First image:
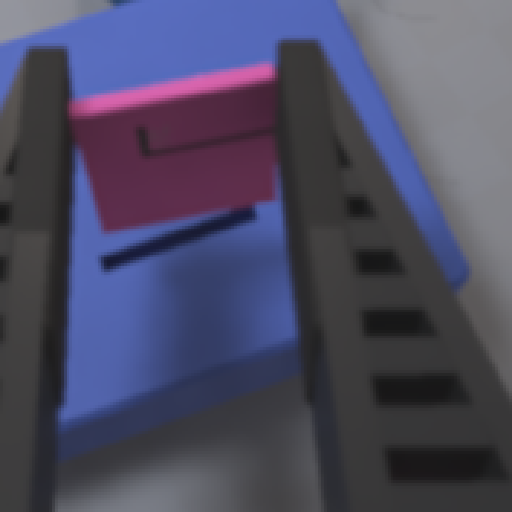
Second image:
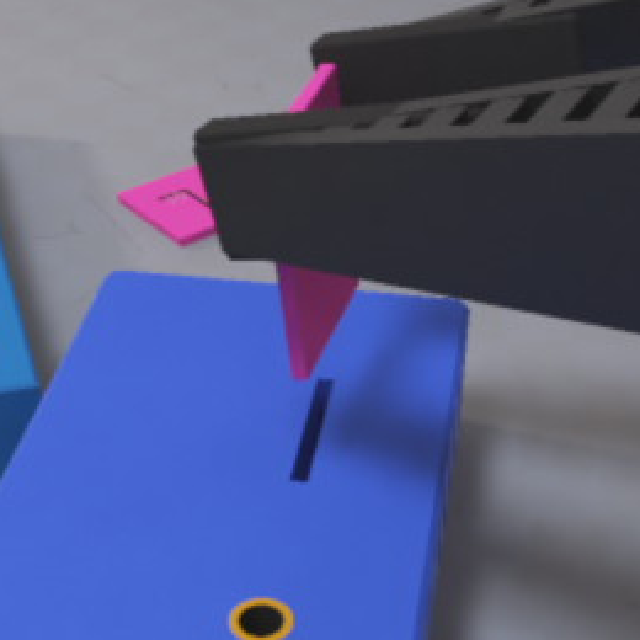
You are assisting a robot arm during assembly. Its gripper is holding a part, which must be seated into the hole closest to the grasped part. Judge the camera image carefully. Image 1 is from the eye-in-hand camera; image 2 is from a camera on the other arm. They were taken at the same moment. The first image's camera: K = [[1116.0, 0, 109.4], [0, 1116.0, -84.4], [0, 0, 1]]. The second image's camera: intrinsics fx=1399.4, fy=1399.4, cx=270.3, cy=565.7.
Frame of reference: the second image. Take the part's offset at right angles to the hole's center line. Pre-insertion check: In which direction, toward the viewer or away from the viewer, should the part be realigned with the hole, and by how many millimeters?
Toward the viewer, 1 mm

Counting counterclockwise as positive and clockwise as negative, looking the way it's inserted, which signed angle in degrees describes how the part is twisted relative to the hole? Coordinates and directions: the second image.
-8°

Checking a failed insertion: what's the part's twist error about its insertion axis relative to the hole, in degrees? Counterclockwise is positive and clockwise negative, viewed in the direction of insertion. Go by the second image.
-8°

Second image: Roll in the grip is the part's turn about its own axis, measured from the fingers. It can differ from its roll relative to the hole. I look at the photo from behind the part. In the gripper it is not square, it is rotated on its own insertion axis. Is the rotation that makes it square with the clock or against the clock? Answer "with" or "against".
with

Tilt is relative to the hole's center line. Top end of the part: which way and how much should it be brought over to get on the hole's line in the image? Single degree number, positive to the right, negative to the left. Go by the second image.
7°

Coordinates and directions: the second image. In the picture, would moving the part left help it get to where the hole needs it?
Yes

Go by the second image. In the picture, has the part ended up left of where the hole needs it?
No
